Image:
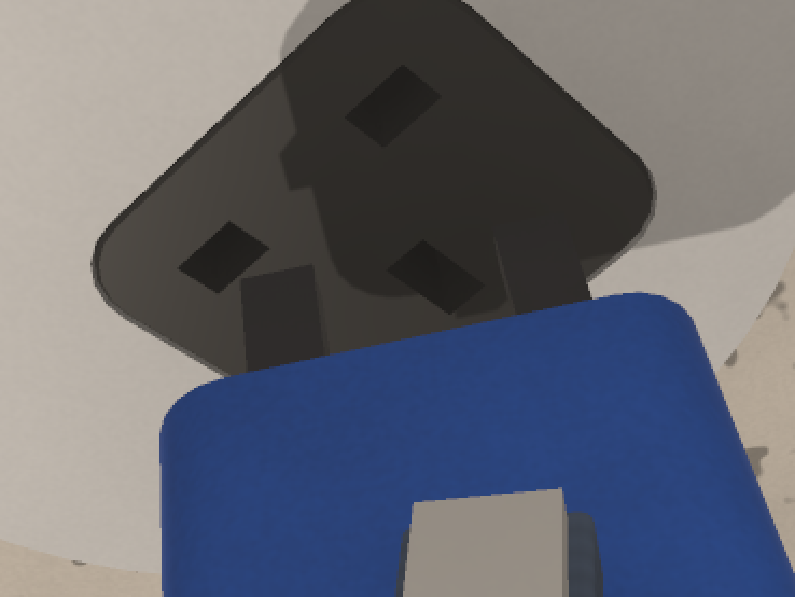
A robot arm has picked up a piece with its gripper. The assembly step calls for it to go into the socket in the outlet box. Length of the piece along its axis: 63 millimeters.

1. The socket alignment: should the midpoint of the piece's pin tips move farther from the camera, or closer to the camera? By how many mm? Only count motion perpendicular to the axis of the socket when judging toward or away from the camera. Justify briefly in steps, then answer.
Tip at (423, 336), socket at (381, 238)
Gap along the axis ≈ 8.8 mm
Pushed straight in, it lands at (410, 275)
Its miss has a component of 41.3 px farther from the camera
Scale that way ≈ 8.16 px/mm
Offset = 41.3 / 8.16 = 5.1 mm
Answer: 5.1 mm closer

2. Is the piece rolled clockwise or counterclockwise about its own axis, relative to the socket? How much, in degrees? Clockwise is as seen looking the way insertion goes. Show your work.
Across its tip, its midline runs from (270, 369) to (574, 304)
Matched to the socket, that would run from (316, 423) to (537, 243)
So it's rolled about 35° clockwise
Answer: 35 degrees clockwise

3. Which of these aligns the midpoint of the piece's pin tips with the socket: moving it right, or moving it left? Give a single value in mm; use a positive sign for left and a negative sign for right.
2.1

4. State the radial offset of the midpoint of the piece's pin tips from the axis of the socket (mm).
5.5
